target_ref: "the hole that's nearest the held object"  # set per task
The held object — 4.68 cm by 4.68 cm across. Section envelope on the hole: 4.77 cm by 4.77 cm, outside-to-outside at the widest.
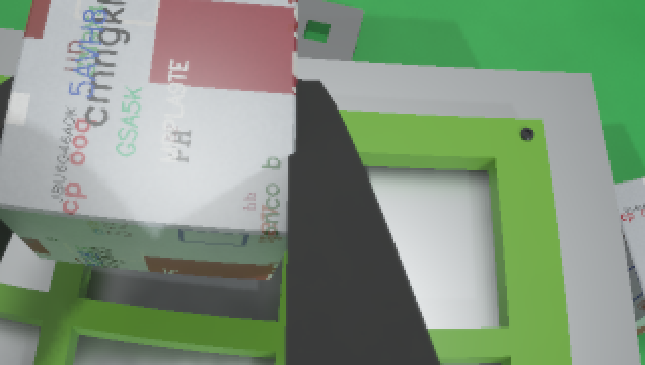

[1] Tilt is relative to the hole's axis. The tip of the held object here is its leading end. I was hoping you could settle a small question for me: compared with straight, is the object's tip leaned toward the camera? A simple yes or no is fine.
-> No

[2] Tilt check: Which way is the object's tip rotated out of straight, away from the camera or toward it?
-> The tip is rotated 9.1° away from the camera.

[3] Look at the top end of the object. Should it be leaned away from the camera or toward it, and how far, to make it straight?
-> Away from the camera, 9.1 degrees

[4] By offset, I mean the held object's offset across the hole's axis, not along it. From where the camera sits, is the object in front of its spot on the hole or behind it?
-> behind

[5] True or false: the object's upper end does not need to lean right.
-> true

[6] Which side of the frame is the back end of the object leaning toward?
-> Right

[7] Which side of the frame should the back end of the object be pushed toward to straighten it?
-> Left

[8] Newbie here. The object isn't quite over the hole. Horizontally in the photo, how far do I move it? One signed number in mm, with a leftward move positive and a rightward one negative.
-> -3 mm

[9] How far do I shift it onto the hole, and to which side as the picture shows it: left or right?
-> 3 mm to the right

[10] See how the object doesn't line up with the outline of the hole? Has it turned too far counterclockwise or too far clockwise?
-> counterclockwise

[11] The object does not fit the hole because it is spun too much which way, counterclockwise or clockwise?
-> counterclockwise
